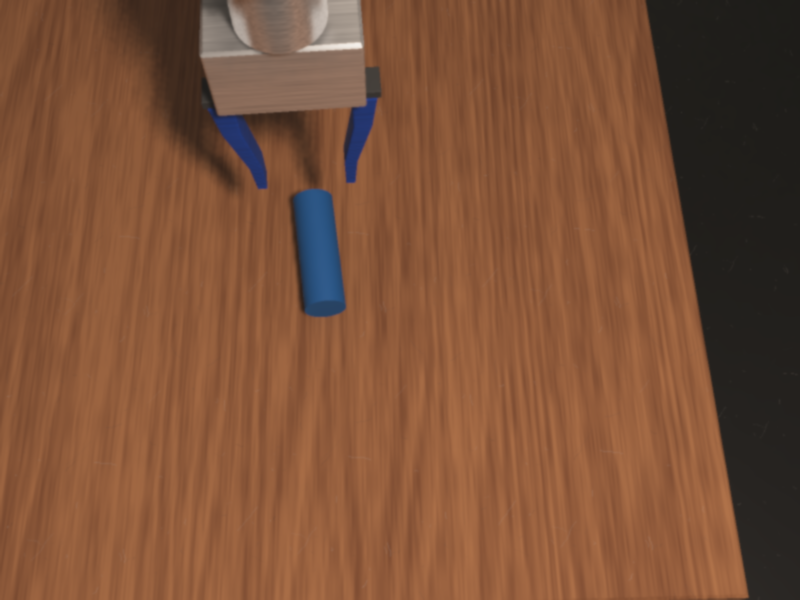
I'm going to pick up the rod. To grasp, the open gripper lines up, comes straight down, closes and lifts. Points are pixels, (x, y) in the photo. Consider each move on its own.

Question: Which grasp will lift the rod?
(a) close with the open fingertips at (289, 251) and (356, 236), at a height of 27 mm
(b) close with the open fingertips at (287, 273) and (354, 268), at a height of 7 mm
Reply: (b)

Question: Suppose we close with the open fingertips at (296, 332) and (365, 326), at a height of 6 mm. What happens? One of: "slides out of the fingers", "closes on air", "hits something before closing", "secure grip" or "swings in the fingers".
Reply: closes on air

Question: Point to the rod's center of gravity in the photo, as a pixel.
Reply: (318, 252)
